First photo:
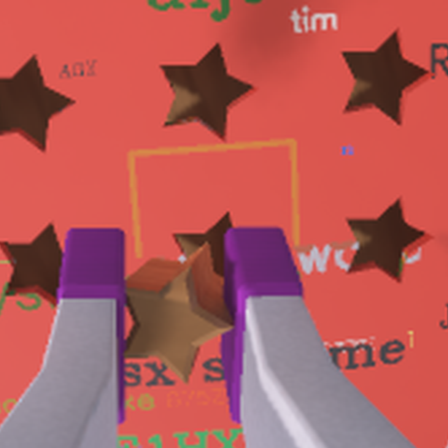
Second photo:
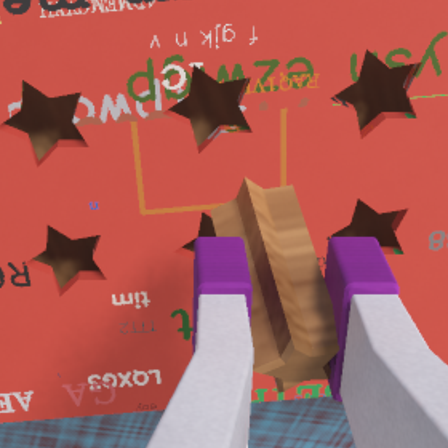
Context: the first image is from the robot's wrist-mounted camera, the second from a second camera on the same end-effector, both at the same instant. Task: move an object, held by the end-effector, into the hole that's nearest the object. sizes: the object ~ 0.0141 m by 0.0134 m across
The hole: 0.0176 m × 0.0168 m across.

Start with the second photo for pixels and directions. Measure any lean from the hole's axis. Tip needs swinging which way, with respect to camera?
Away from the camera.
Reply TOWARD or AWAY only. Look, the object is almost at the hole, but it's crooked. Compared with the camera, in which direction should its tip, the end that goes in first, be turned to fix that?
AWAY
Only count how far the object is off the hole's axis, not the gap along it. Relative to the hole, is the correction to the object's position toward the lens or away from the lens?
Toward the lens
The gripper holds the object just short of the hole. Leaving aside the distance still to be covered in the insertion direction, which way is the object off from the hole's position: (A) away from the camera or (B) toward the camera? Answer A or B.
A
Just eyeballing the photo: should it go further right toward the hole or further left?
It should go further left.
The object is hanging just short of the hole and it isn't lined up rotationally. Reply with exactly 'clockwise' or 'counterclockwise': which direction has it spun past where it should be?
clockwise
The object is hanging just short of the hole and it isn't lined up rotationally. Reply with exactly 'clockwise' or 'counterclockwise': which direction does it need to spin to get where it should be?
counterclockwise
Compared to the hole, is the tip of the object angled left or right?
Left.
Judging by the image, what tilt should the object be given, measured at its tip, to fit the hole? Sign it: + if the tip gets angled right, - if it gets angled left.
2.3°
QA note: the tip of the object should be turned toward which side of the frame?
Right
